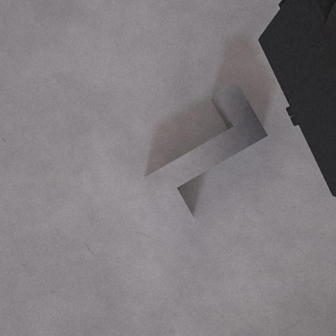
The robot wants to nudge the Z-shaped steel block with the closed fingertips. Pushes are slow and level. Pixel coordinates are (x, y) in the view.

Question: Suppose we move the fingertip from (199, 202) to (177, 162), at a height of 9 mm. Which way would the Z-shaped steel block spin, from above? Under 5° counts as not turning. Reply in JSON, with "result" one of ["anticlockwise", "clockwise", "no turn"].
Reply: {"result": "clockwise"}
